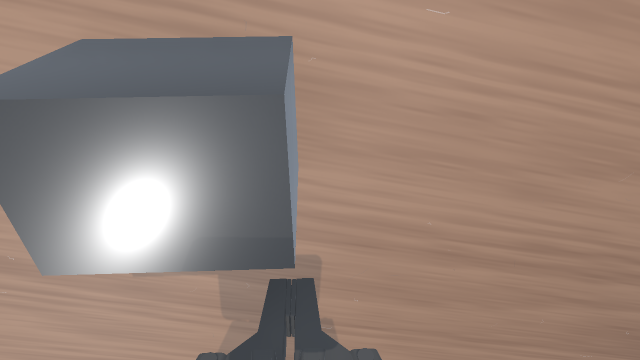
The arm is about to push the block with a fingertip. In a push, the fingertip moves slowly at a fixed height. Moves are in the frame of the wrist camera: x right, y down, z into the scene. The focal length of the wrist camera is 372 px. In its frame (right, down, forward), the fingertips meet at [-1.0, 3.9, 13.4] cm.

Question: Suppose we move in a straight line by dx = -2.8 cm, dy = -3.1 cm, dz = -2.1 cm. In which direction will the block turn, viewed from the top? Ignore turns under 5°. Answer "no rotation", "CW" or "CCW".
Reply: no rotation

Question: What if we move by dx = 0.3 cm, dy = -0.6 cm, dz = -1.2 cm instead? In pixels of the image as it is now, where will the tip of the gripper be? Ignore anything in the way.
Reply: [297, 282]

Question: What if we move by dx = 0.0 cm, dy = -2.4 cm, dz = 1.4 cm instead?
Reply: [294, 217]

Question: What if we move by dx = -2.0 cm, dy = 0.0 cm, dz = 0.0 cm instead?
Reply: [237, 289]

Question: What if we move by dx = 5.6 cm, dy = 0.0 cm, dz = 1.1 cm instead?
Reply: [438, 281]

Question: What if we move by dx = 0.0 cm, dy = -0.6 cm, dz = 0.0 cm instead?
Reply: [292, 272]

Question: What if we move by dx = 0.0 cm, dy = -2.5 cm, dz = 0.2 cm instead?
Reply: [292, 219]
